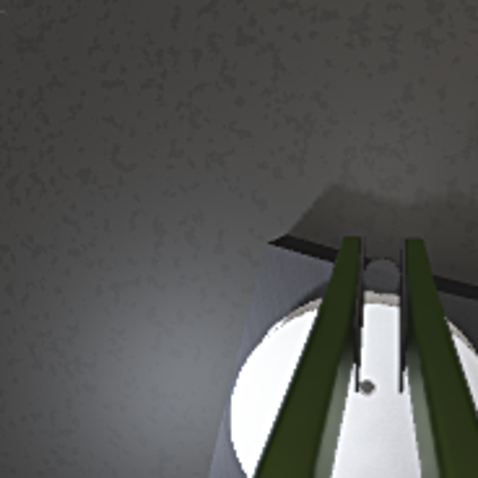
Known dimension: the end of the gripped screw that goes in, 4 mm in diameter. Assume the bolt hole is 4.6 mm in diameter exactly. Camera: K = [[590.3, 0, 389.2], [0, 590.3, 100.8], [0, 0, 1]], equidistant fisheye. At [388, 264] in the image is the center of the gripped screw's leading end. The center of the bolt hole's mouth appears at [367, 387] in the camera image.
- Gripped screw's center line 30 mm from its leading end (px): [382, 275]
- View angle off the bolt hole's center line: 19°
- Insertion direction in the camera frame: [-0.01, 0.15, 0.99]
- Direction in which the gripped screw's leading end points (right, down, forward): [0.05, 0.17, 0.98]
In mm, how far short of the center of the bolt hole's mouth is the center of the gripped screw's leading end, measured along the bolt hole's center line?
Can't tell exactly at this size: about 7 to 28 mm. A closer look would help.
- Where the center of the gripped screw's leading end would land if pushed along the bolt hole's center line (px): [388, 260]
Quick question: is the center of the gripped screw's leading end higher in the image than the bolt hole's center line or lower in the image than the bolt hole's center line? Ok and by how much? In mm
Higher, 44.1 mm
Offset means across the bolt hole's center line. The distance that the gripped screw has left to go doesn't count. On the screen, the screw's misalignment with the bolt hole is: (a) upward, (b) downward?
(a) upward
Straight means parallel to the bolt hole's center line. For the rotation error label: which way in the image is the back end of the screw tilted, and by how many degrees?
Left, 3°
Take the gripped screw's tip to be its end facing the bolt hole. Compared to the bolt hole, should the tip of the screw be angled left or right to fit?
Left.
